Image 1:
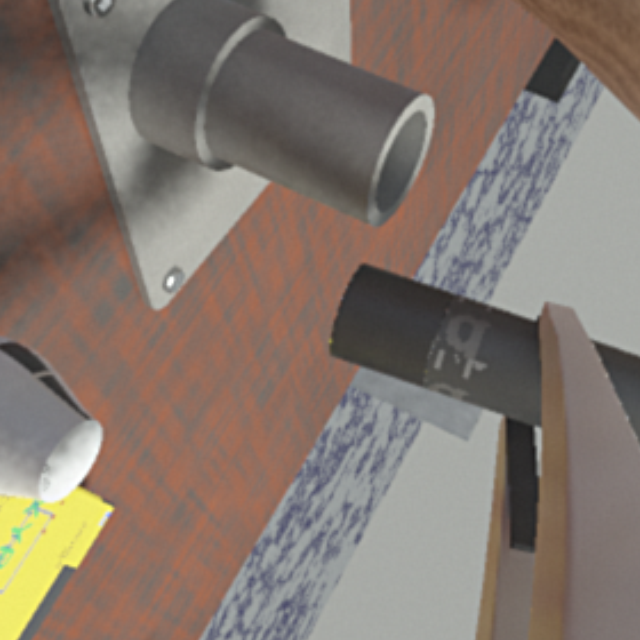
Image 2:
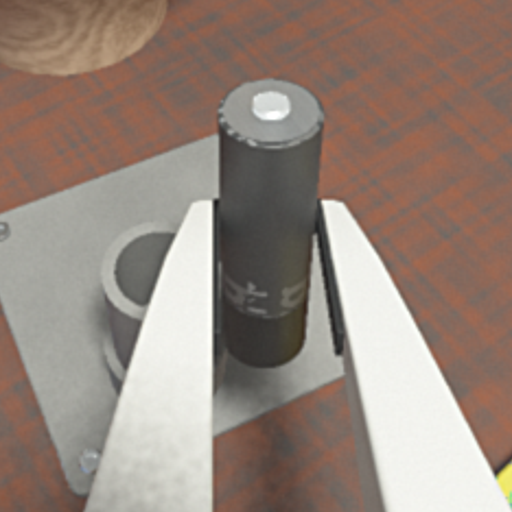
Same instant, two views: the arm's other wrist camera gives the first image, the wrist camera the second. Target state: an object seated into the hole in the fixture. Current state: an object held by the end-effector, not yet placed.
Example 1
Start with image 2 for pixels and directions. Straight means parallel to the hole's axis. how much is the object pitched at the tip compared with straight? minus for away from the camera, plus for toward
+9°
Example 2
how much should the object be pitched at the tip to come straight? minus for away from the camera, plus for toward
-9°
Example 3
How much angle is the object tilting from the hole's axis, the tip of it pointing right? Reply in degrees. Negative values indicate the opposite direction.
1
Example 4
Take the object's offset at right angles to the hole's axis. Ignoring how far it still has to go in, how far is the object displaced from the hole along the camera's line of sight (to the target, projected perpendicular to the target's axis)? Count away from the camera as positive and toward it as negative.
-14.1 mm
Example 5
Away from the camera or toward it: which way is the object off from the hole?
toward
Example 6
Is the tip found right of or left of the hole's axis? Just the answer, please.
right
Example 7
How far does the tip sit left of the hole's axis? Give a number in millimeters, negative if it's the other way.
-18.2
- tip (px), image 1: (345, 308)
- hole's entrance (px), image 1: (401, 161)
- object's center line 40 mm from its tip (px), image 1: (611, 398)
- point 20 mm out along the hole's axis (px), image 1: (525, 214)
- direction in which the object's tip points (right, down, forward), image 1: [-0.95, -0.32, 0.05]
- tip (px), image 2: (263, 334)
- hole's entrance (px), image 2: (159, 269)
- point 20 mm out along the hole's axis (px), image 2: (153, 206)
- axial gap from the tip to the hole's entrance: 2.2 mm
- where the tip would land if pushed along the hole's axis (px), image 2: (263, 340)
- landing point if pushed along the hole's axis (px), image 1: (332, 302)
